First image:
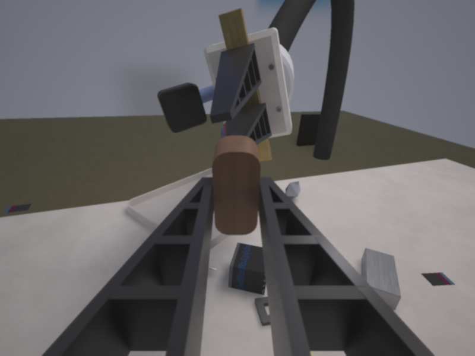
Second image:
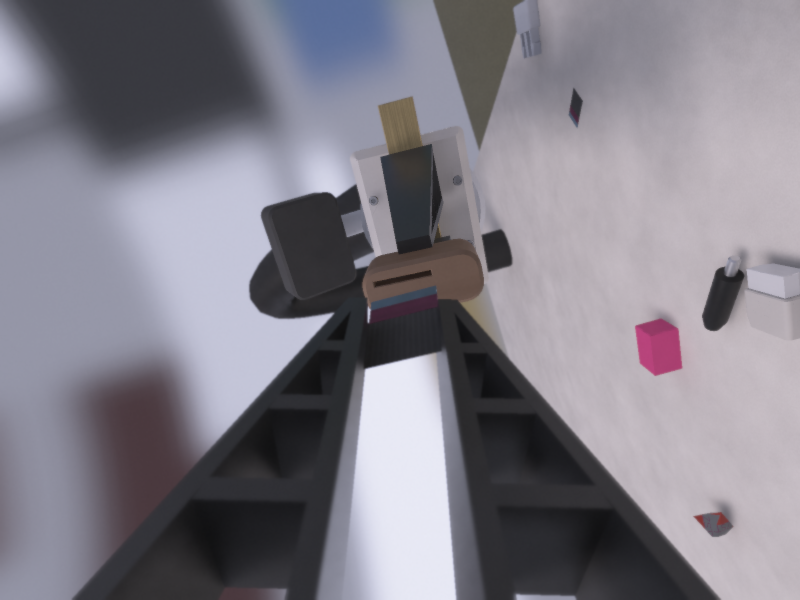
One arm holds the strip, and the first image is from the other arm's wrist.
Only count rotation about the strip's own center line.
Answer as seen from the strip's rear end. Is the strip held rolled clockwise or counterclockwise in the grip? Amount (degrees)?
18 degrees counterclockwise

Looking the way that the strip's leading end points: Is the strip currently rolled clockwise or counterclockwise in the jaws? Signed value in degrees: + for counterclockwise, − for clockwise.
+18

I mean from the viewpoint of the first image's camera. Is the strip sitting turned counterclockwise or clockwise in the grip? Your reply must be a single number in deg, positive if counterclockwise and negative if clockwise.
-18

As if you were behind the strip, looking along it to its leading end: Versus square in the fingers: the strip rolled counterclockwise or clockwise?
counterclockwise
